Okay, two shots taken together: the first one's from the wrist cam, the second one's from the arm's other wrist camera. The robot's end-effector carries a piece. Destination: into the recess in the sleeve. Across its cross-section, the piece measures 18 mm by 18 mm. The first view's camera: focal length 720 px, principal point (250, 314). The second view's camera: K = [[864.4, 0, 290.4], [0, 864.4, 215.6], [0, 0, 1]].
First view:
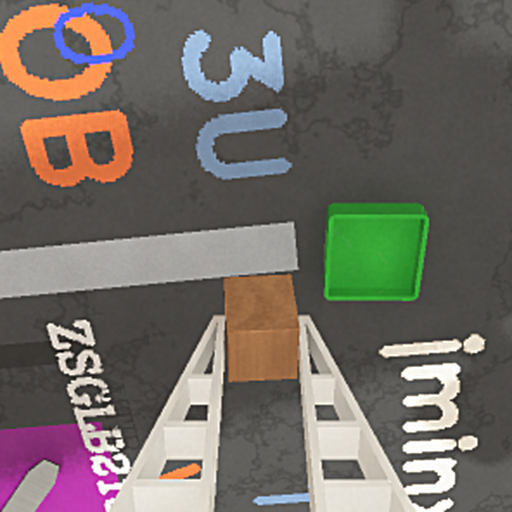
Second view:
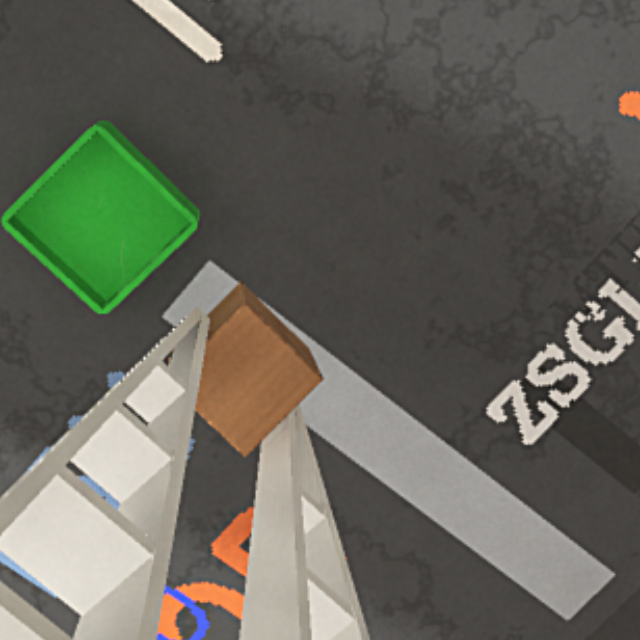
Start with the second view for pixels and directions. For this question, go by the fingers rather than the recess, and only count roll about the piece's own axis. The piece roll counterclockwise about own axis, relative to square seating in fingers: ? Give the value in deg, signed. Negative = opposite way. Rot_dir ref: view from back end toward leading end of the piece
-0.3
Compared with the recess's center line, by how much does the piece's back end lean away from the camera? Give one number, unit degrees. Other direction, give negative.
-10.2
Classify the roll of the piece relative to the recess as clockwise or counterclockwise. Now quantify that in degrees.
0.4 degrees counterclockwise
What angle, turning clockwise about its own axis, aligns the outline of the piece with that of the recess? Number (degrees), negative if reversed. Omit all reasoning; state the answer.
+0.4
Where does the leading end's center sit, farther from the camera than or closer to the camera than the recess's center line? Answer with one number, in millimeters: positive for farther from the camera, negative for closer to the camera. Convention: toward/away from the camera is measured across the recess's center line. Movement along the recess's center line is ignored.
+10.7
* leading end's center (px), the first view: (257, 300)
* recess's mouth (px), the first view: (375, 259)
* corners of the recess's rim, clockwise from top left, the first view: (333, 218), (425, 219), (413, 296), (328, 296)
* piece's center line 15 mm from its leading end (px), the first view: (261, 338)
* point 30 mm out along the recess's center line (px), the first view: (391, 315)
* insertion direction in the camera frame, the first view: [0.01, -0.54, 0.84]
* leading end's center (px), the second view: (240, 348)
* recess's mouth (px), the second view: (99, 222)
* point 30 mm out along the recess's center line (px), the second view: (65, 270)
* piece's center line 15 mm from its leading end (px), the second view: (243, 369)
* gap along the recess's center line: 14.0 mm
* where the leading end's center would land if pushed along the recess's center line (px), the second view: (242, 321)
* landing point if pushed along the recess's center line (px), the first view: (257, 275)
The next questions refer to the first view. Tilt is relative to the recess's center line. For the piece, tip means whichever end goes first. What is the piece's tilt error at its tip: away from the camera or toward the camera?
The tip is off by 9.8° toward the camera.
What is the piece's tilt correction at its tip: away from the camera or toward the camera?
The tip needs 9.8° away from the camera.
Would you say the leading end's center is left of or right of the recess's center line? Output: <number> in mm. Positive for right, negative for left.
-34.4
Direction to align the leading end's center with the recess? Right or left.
right
